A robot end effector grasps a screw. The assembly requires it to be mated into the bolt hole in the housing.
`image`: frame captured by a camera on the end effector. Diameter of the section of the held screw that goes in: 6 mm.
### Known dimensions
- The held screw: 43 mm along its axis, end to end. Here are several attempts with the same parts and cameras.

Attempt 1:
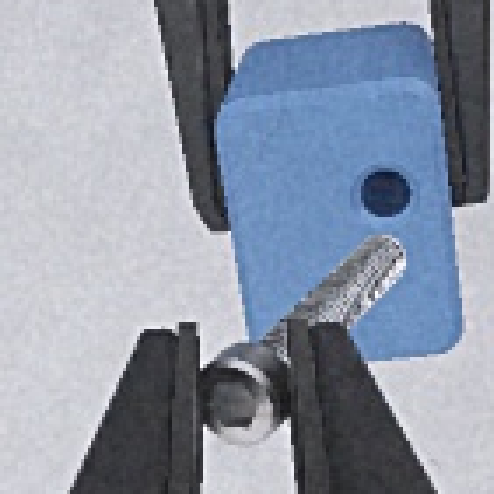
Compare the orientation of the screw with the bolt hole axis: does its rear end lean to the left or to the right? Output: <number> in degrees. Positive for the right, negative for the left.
-19.3
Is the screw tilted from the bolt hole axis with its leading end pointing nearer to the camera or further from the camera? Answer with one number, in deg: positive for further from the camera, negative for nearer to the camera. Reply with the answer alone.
-0.9
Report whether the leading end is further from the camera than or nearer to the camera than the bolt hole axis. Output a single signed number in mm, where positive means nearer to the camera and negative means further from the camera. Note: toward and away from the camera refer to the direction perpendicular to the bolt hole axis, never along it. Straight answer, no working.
-2.3
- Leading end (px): [384, 256]

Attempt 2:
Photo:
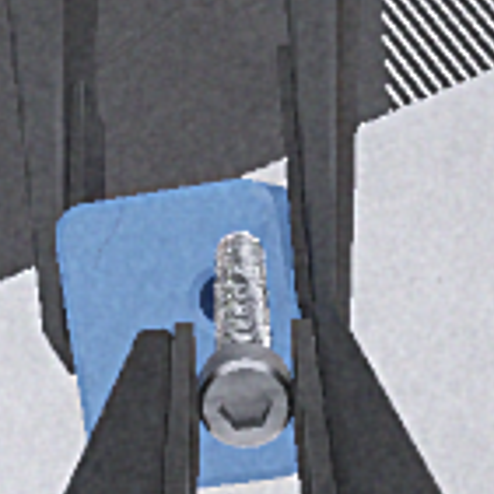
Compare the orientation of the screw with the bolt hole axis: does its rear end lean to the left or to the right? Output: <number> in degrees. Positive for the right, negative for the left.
8.9
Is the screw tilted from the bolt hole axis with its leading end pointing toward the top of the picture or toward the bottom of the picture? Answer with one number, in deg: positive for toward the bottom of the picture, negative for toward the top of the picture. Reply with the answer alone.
-18.7
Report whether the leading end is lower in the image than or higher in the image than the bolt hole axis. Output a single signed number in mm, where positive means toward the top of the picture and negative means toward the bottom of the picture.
6.0
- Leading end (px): [239, 253]

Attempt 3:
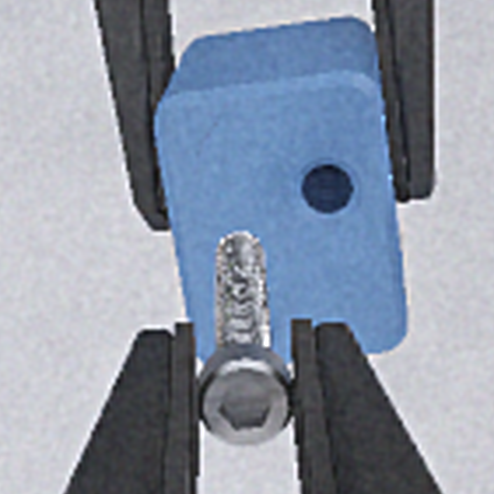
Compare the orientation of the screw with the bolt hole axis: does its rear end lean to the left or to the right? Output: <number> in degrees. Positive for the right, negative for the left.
4.5
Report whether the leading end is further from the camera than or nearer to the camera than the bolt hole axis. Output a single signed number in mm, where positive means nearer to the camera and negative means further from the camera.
-5.6
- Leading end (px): [239, 253]

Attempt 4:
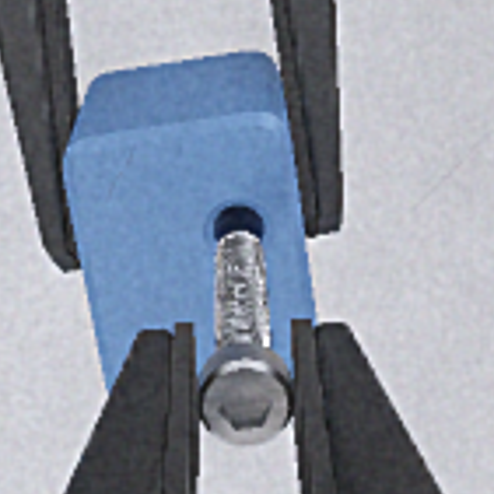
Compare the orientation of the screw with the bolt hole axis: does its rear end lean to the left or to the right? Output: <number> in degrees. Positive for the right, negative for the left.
0.0
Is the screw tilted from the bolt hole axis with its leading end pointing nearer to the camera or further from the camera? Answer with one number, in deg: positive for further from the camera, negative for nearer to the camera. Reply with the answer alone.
0.0
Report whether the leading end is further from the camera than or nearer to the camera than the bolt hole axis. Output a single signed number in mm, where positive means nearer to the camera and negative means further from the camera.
0.0
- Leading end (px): [239, 253]
